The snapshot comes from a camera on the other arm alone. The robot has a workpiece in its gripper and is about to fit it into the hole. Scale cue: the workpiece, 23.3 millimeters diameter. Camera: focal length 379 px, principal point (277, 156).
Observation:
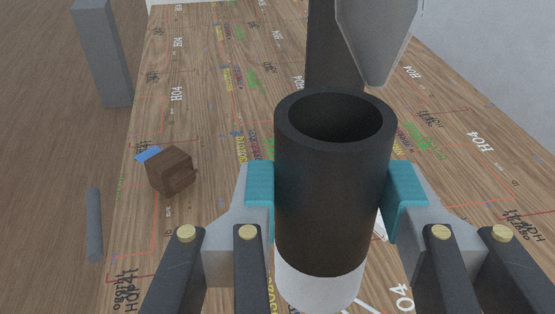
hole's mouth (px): (334, 115)
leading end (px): (375, 85)
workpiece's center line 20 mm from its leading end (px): (378, 18)
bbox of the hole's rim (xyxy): [288, 92, 382, 142]
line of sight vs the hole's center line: 58°
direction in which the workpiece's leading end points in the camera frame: [0.11, 0.82, 0.56]
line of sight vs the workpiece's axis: 66°
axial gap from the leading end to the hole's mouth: 3.1 mm
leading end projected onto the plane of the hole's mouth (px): (374, 94)
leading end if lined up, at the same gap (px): (335, 105)
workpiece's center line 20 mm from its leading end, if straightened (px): (387, 19)
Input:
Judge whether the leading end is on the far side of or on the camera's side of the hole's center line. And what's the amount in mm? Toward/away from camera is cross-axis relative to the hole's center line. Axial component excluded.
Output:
far side, 14.5 mm
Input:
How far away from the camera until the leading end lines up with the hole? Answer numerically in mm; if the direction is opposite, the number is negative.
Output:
-14.5
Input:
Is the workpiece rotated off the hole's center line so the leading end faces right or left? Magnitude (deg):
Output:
right, 7°
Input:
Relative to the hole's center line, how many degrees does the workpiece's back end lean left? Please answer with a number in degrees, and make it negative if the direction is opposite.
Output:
+7
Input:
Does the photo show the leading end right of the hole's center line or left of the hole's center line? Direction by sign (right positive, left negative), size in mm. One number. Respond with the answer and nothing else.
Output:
+10.4
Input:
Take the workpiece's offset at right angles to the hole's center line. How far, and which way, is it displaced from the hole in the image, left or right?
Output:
10.4 mm right
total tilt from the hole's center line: 8°
